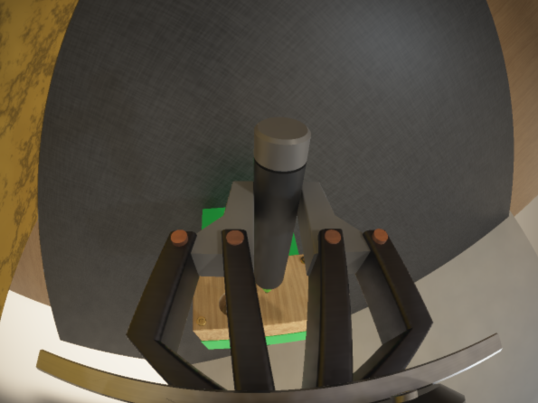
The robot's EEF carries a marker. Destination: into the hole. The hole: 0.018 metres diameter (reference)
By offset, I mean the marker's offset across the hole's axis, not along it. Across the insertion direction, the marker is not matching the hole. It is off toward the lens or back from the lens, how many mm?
Back from the lens, 4.6 mm.
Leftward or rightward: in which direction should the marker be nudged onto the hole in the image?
Leftward
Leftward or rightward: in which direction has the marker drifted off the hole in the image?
Rightward
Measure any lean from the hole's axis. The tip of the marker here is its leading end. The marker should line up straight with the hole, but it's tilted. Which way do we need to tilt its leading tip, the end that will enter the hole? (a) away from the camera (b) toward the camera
a
